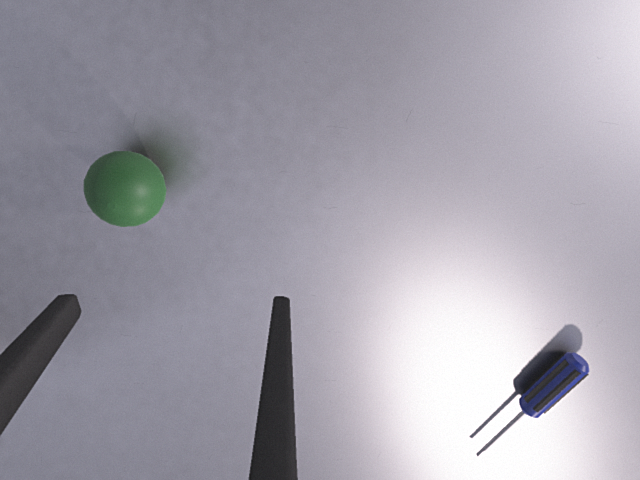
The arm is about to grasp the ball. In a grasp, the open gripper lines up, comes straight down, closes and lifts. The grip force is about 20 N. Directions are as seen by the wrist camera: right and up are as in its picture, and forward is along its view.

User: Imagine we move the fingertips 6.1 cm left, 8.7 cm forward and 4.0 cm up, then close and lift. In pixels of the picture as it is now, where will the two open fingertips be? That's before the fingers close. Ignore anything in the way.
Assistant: (51, 204) and (175, 206)

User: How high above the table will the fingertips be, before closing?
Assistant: 4.1 cm

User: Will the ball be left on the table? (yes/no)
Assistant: yes
